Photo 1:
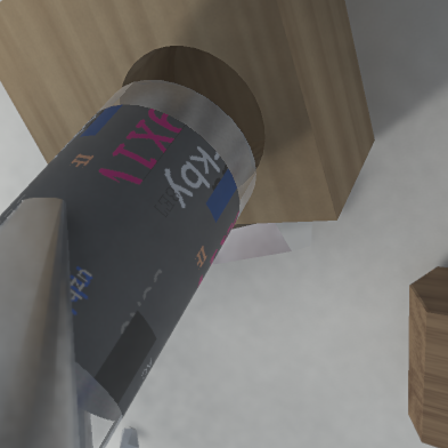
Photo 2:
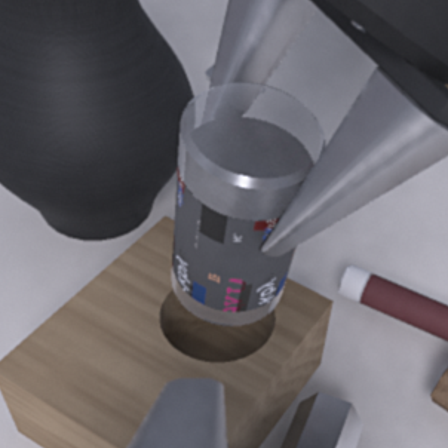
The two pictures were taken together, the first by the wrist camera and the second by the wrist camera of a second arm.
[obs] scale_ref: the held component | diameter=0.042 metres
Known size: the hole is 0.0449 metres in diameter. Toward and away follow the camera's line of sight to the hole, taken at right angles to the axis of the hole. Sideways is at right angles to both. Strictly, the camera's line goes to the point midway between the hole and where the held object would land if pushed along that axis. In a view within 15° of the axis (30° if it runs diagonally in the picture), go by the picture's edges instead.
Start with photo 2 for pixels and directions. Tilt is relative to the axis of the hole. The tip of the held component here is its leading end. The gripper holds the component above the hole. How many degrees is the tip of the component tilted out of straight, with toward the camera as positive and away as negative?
-8°
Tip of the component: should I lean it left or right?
Right.
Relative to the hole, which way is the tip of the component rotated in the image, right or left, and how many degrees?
Left, 5 degrees
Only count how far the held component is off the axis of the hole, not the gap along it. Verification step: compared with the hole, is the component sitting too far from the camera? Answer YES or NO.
YES
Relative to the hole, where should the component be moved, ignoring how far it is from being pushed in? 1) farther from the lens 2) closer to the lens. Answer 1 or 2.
2
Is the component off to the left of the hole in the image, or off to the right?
It's off to the right.
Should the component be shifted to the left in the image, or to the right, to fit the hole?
It should be shifted to the left.
